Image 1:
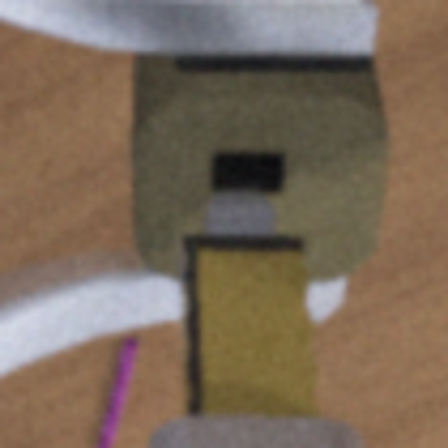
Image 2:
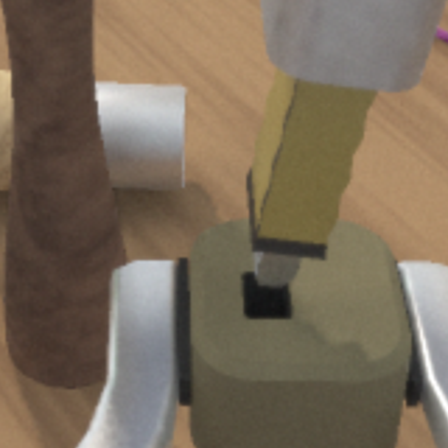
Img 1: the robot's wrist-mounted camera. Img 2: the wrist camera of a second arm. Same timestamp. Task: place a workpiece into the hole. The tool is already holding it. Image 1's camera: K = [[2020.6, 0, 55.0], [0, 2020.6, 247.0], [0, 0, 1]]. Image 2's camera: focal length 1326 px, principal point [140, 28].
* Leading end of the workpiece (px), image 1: [237, 199]
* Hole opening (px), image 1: [248, 173]
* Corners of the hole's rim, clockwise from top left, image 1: [212, 151], [287, 151], [283, 194], [209, 194]
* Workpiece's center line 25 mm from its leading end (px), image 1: [249, 413]
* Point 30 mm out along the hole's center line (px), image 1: [270, 390]
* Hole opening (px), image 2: [266, 295]
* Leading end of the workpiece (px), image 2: [268, 274]
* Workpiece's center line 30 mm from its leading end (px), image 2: [335, 36]
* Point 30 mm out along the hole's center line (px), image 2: [282, 61]
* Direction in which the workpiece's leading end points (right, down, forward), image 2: [-0.15, 0.82, 0.55]
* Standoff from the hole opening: 4.2 mm
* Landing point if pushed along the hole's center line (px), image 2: [266, 303]
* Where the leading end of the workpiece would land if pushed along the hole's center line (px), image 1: [235, 172]
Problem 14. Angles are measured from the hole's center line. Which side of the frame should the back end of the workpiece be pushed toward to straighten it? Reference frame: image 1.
Right
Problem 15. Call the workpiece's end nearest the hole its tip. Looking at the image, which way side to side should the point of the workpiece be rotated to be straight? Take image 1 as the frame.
Left
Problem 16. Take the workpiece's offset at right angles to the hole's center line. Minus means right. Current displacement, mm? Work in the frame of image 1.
1.2 mm
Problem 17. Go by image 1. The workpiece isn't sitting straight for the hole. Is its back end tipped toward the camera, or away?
Away
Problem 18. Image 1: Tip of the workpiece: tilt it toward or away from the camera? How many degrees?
Away, 8.7°
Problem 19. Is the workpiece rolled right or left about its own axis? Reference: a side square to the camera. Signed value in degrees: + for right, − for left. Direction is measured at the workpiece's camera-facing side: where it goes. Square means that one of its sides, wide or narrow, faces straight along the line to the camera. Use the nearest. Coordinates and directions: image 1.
5.9
